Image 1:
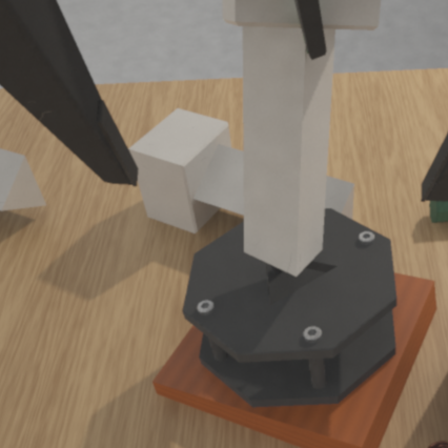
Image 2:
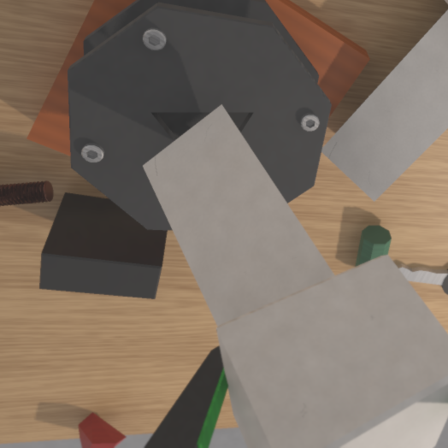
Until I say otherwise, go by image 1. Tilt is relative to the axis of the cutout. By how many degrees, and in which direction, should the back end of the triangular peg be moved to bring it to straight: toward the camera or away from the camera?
19°, toward the camera
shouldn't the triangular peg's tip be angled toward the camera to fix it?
no
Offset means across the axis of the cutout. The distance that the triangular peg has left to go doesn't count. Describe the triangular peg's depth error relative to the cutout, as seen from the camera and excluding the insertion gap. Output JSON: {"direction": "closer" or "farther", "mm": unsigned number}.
{"direction": "closer", "mm": 1.5}
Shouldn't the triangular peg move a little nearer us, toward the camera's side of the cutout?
No
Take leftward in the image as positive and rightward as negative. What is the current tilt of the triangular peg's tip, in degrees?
10°
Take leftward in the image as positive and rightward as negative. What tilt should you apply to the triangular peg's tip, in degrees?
-10°
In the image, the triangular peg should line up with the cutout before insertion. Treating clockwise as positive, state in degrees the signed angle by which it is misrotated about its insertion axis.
-36°
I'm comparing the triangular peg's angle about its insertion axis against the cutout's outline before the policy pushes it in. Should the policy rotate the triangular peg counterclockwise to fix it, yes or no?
No.
